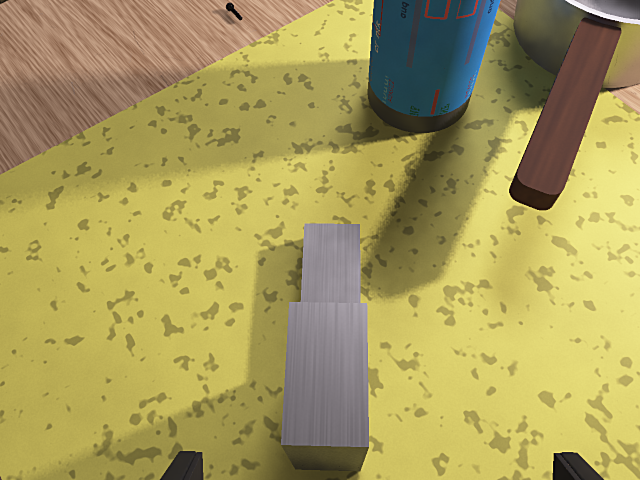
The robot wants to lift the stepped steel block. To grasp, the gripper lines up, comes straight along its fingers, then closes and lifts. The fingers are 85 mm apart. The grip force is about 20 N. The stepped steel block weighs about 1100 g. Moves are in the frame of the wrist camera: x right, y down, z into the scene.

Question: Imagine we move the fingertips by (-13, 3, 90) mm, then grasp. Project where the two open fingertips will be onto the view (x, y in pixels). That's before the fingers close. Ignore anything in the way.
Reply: (217, 388) and (426, 388)

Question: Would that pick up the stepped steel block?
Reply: Yes

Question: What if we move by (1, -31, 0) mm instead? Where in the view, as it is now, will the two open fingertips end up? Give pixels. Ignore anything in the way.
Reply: (207, 350) and (555, 350)

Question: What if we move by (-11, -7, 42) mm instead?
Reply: (197, 400) and (464, 400)

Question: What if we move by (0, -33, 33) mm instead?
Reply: (226, 321) and (506, 320)

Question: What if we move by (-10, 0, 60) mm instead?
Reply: (211, 403) and (452, 404)

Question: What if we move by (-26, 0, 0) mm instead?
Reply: (98, 476) and (444, 477)

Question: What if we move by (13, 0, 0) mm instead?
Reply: (256, 476) and (606, 477)
